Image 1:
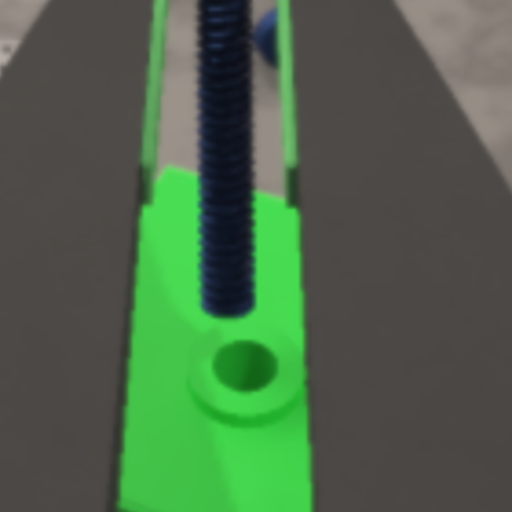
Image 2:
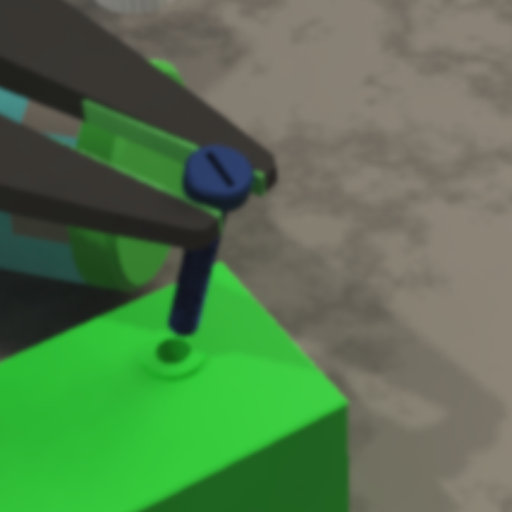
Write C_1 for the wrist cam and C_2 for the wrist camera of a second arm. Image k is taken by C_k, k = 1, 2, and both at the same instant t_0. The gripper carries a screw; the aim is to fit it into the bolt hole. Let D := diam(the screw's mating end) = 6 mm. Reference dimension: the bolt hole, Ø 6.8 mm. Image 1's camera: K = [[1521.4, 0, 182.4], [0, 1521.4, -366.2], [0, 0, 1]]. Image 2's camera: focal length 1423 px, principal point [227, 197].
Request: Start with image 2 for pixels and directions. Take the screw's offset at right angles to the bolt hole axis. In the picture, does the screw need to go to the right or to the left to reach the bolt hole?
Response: It needs to go to the left.
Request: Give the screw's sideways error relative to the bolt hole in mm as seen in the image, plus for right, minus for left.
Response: +2.3 mm
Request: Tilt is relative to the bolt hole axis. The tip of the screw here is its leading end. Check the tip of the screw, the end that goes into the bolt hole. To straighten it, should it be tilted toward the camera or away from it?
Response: Toward the camera
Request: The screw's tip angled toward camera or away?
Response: away
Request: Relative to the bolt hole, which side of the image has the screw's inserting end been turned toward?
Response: Left
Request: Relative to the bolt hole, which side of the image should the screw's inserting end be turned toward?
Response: Right
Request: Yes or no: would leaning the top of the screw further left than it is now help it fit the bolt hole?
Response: yes
